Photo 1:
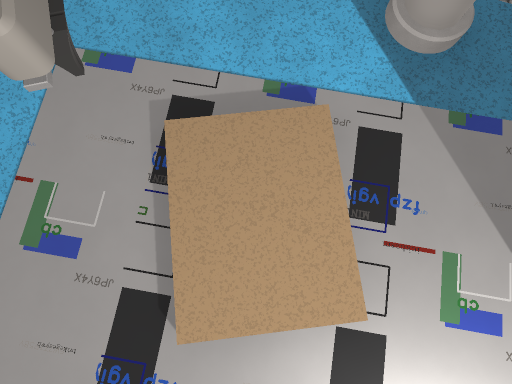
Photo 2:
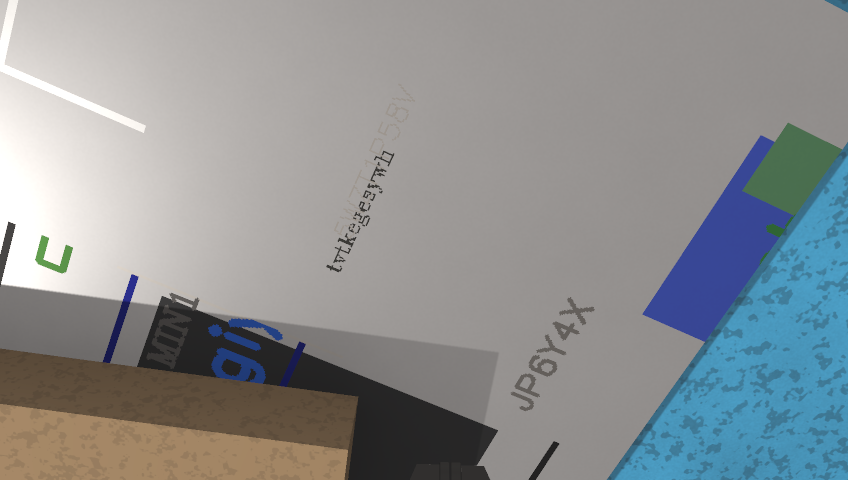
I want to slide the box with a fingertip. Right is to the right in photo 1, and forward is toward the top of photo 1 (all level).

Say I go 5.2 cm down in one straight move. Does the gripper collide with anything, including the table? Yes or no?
No
